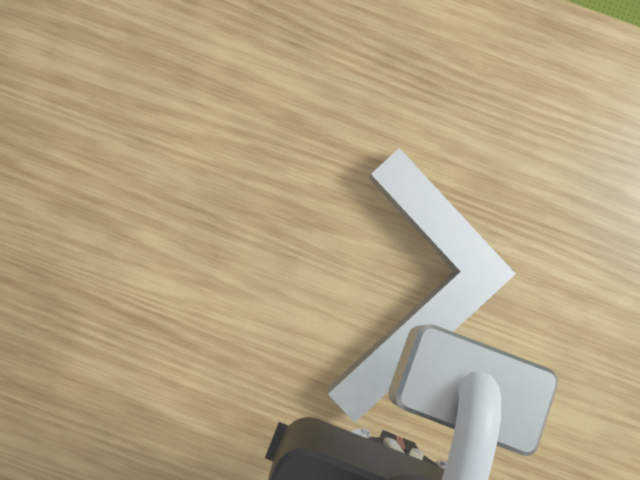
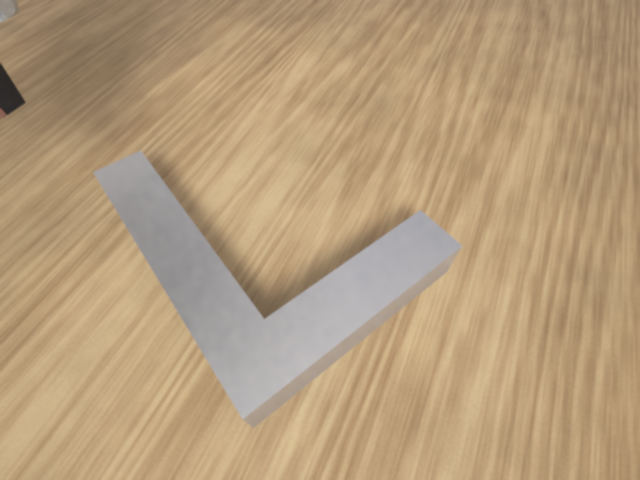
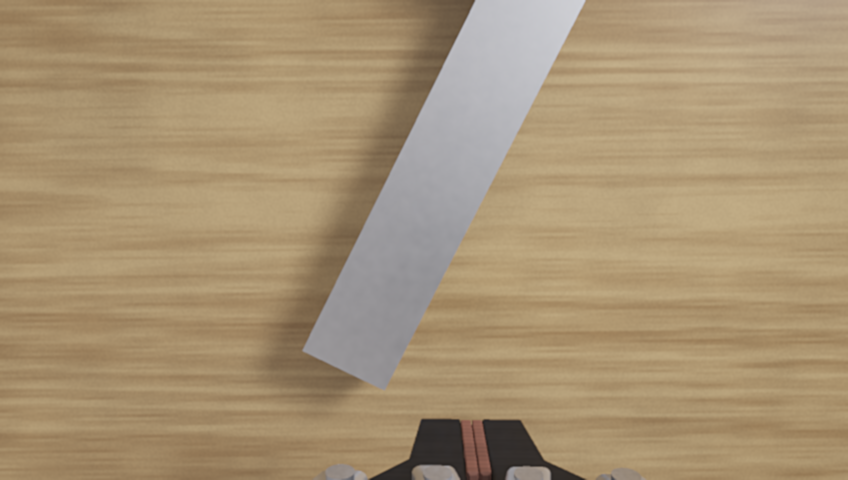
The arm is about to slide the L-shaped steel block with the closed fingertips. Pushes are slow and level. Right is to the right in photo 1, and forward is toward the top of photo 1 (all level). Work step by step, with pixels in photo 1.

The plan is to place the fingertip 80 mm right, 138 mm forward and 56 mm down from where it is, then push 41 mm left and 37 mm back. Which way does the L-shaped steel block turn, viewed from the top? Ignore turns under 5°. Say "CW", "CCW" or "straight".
Center of mass: [422, 286]
Path: [507, 212] to [443, 271]
Looking along the push, its line passes 2 mm left of the center of mass.
That leaves almost no lever to turn it.
Answer: straight
